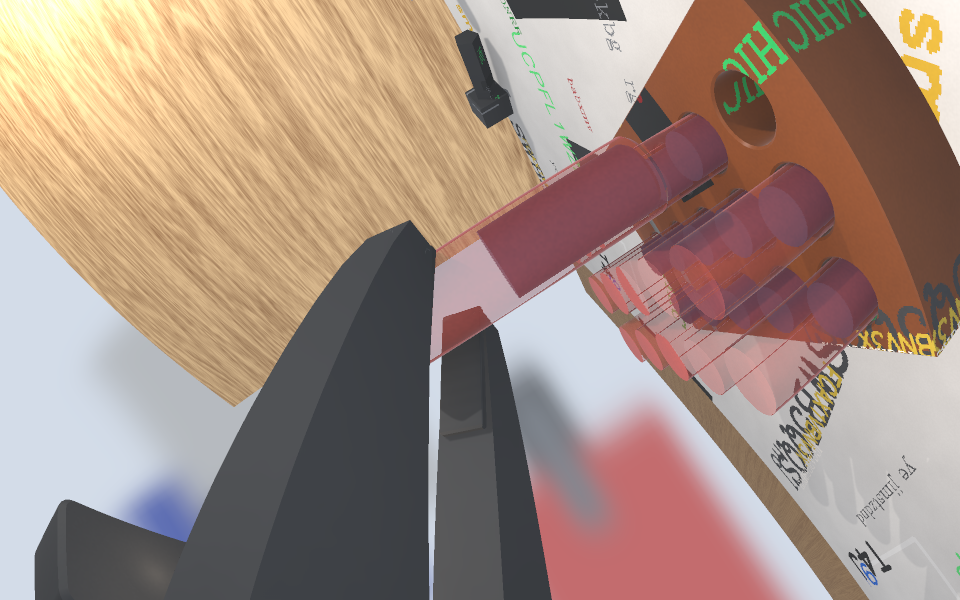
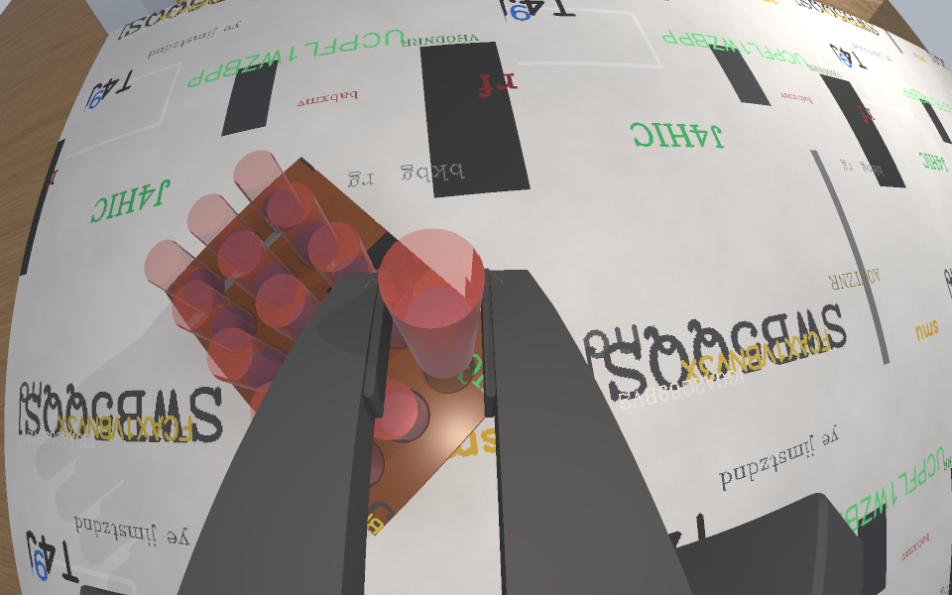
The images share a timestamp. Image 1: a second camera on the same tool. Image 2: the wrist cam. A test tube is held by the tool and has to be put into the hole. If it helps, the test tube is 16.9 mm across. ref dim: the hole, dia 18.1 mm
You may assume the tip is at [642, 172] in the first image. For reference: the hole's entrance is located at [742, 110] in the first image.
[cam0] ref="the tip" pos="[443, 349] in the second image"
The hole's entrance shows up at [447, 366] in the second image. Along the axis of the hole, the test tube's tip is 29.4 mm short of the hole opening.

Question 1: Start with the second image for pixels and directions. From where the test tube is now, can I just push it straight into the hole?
Yes. It's lined up and straight, so push it straight in.
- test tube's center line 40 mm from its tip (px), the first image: [466, 285]
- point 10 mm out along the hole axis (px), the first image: [711, 128]
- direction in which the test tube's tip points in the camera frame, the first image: [0.84, -0.54, -0.05]
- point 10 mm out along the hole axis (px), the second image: [446, 361]
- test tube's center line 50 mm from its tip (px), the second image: [434, 293]
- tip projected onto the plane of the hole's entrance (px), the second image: [446, 365]
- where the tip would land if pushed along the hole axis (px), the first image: [741, 110]
